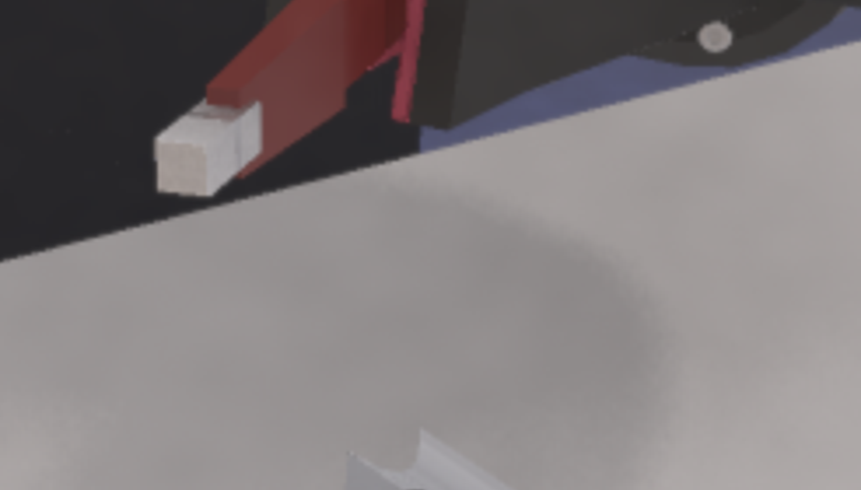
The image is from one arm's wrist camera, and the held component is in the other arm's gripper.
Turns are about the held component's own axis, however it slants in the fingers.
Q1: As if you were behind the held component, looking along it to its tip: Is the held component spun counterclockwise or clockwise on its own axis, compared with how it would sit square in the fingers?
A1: Clockwise
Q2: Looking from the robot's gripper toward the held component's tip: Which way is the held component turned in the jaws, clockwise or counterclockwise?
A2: Clockwise
